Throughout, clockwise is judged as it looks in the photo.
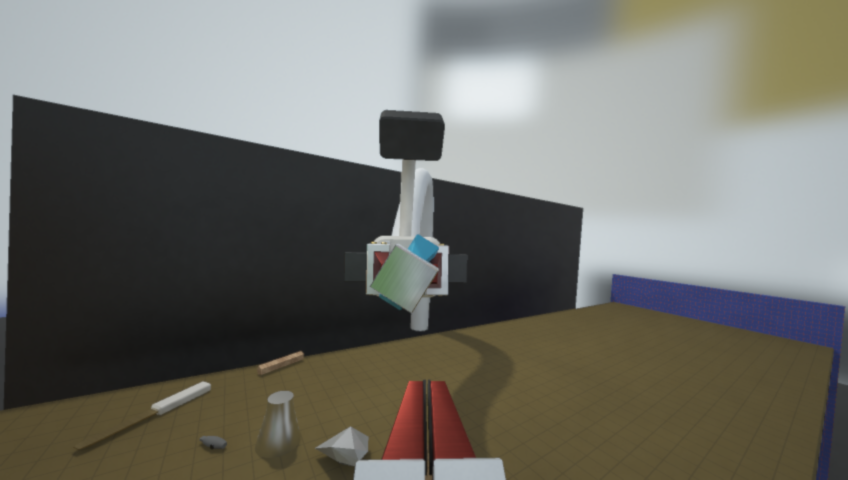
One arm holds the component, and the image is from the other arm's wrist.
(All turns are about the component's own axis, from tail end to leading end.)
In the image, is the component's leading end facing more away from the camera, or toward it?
toward
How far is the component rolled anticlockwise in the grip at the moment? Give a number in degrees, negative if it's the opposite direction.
-30
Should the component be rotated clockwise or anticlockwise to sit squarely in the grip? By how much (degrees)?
anticlockwise, 30°
